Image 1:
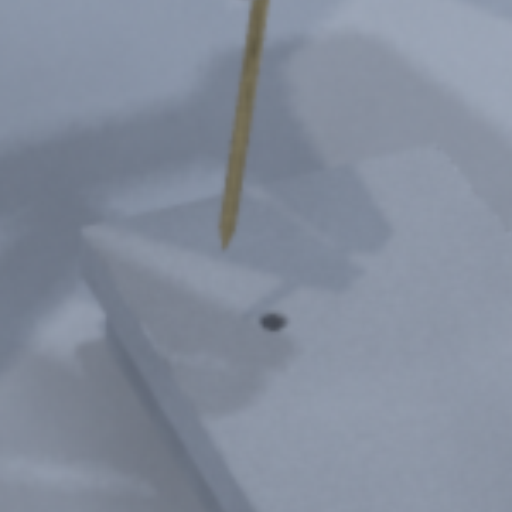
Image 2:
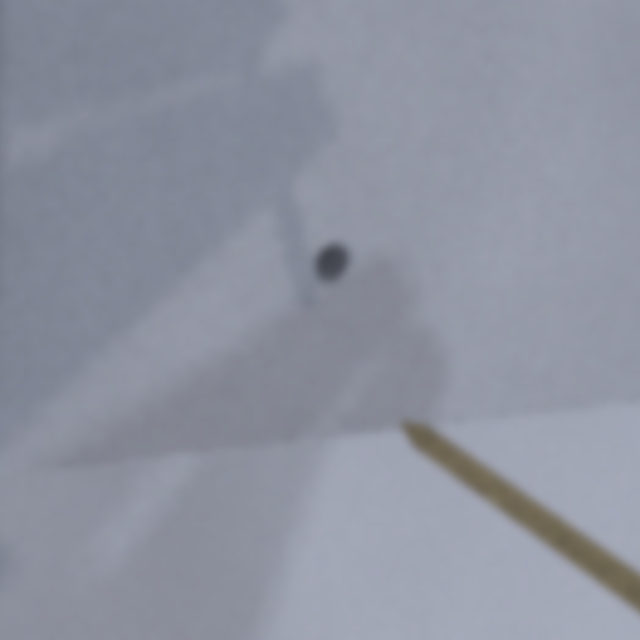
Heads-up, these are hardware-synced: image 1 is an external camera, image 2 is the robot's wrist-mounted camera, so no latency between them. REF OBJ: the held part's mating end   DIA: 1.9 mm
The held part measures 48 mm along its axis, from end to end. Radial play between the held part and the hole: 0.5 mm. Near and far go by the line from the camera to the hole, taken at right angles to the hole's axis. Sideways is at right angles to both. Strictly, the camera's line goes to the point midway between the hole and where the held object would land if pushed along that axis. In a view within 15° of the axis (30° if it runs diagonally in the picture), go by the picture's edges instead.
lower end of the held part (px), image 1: x=224, y=249
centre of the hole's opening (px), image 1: x=272, y=320
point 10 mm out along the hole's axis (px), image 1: x=276, y=251
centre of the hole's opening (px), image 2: x=334, y=264
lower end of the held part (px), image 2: x=401, y=422
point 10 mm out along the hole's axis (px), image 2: x=412, y=327
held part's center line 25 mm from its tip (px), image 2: x=616, y=576
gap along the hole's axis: 12 mm
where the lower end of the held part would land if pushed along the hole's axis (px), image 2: x=314, y=346
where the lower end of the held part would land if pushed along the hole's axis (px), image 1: x=221, y=330

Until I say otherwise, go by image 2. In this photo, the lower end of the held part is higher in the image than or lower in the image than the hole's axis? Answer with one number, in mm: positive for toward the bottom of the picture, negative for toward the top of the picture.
+5

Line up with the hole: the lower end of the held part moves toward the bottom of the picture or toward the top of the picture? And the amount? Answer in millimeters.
up, 5 mm

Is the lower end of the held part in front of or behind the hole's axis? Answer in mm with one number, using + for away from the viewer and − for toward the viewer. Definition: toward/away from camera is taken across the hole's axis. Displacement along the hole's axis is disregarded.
+3

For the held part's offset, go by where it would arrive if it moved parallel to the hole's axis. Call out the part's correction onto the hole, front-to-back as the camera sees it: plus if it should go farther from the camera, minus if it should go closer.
-3 mm

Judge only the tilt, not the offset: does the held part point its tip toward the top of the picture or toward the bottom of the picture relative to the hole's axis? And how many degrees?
down, 4 deg

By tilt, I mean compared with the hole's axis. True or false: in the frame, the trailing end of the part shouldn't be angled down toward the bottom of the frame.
False

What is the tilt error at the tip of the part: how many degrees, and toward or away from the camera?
10° away from the camera

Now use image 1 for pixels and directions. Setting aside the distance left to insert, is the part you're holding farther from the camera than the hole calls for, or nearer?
Nearer
